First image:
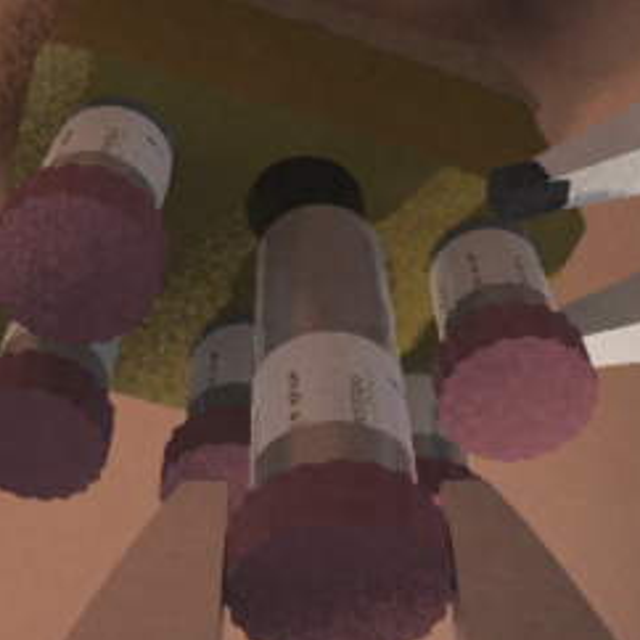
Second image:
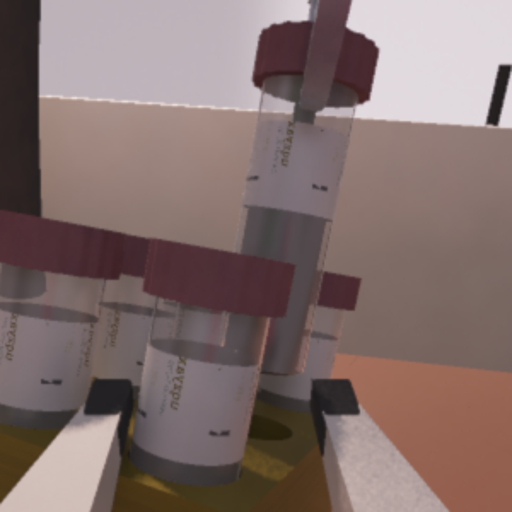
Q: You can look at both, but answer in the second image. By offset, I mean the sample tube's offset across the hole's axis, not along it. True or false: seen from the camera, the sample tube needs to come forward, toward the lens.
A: False

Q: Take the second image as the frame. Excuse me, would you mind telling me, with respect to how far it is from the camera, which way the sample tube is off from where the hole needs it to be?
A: Too near the camera

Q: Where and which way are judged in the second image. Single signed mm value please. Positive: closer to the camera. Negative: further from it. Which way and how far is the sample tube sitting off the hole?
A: 3.1
